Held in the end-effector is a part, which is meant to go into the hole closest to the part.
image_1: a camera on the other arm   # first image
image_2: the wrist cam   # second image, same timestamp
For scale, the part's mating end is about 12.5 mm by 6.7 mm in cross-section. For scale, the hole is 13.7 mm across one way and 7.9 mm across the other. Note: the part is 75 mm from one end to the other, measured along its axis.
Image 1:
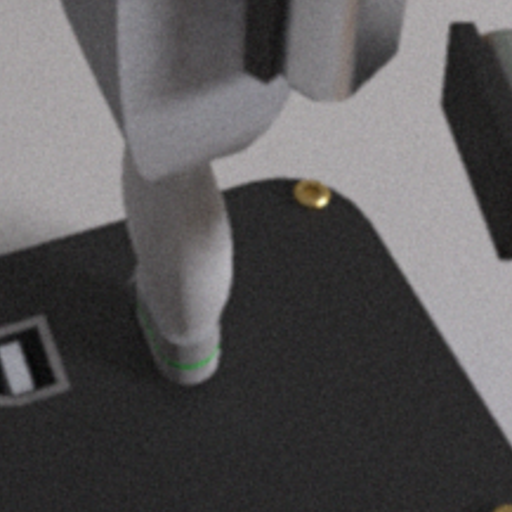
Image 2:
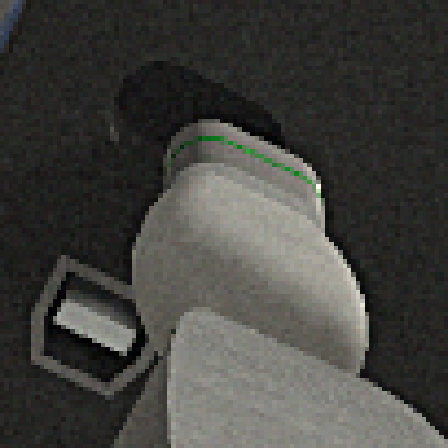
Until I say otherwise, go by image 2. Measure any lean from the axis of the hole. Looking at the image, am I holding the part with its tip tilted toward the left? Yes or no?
Yes
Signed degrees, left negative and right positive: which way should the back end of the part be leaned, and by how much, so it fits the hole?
-2°
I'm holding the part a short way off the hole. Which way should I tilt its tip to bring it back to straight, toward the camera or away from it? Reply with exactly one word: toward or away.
away
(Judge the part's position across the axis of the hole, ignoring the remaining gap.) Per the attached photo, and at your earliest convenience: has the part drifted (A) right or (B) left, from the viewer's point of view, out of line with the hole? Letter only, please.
A
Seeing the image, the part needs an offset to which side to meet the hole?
The left
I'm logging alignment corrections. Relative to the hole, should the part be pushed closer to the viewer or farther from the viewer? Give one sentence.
It should be pushed closer to the viewer.
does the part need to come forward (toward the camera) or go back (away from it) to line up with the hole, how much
forward, 2.5 mm
